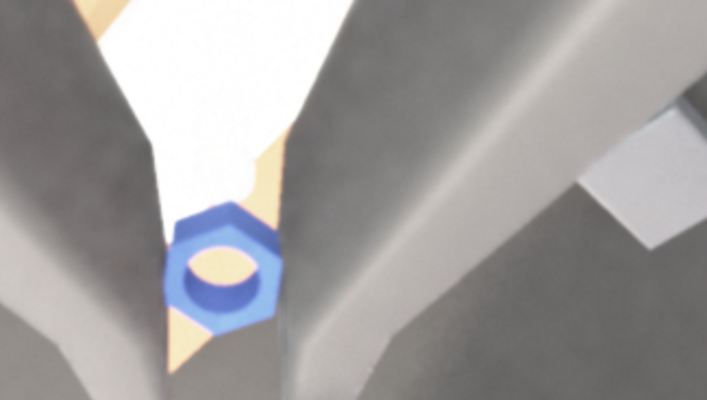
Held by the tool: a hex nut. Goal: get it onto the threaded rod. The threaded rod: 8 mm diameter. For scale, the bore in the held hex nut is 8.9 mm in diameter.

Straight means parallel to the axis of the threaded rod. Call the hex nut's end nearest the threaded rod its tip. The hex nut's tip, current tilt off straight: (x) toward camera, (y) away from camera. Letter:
y

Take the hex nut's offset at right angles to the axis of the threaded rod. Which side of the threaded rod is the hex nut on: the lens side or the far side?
the far side
